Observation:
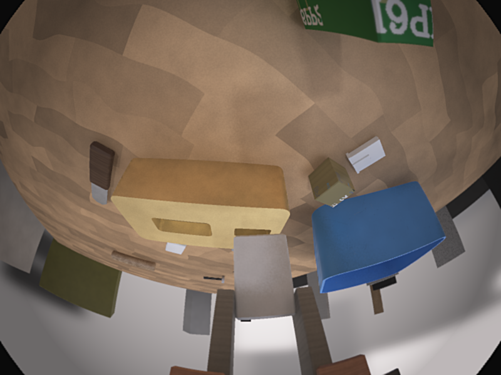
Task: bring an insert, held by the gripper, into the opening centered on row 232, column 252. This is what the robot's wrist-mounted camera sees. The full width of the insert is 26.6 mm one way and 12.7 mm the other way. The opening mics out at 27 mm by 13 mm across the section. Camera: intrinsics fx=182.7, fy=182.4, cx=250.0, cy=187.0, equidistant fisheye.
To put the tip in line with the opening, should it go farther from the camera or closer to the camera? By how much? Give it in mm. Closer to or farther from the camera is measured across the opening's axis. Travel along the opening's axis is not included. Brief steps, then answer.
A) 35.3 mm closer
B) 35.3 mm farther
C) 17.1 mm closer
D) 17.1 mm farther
Tip at (259, 238), opening at (252, 232)
Gap along the axis ≈ 20.5 mm
Pushed straight in, it lands at (258, 206)
Its miss has a component of 25.8 px closer to the camera
Scale that way ≈ 0.73 px/mm
Offset = 25.8 / 0.73 = 35.3 mm
=> B
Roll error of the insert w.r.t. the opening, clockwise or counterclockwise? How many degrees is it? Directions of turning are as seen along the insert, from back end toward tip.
5° counterclockwise
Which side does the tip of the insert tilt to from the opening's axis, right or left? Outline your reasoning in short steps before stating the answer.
Tip at (259, 238)
30 mm back along its center line: (263, 295)
If it were straight, that would be at (260, 295)
The difference has a component of 3.1 px right
At about 2.16 px/mm, that's 3.1 / 2.16 = 1.4 mm
Its back end leans asin(1.4 / 30) = 3° that way, so its tip points left
=> Left
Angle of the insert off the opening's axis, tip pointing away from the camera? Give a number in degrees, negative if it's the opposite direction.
-2
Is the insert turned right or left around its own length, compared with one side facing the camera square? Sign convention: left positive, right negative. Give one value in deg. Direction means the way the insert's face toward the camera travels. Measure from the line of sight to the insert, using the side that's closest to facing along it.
-5
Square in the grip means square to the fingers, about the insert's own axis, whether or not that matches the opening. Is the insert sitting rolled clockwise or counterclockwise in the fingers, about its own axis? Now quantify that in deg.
0°
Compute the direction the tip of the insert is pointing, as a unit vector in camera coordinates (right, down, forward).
[-0.05, -0.78, 0.62]
